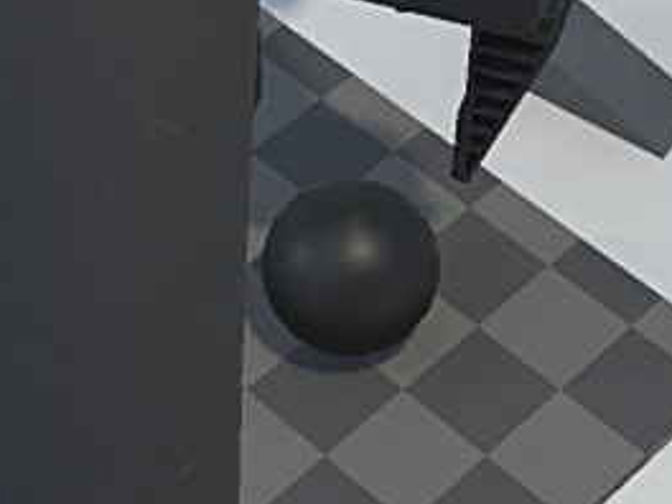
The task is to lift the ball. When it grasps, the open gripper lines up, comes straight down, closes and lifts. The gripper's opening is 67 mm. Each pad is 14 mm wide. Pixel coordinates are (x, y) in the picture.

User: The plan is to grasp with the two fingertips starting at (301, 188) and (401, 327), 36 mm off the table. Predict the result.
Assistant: It's held firmly, and lifts cleanly.
